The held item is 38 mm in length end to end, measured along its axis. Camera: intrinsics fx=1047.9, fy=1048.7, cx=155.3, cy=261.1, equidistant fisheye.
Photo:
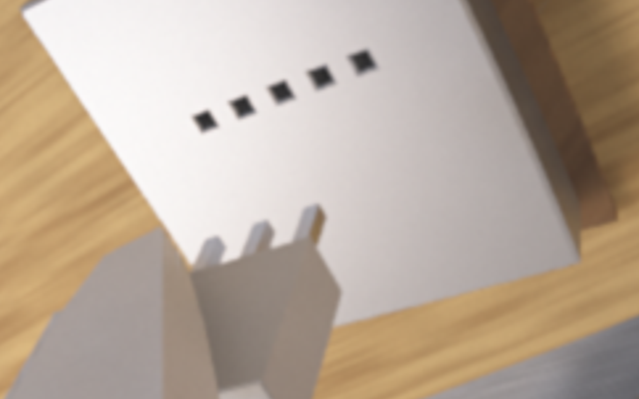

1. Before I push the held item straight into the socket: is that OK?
Yes. It's lined up and straight, so guide it straight in.
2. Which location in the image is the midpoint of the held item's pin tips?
(215, 243)
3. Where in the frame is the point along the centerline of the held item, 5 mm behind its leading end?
(206, 264)
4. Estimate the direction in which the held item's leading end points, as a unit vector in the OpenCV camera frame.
[0.31, -0.61, 0.73]
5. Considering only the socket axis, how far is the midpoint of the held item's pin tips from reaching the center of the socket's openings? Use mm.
43.8 mm
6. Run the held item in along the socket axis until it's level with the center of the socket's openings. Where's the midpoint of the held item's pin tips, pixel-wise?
(281, 91)
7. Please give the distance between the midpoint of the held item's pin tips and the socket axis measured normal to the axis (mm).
0.2 mm
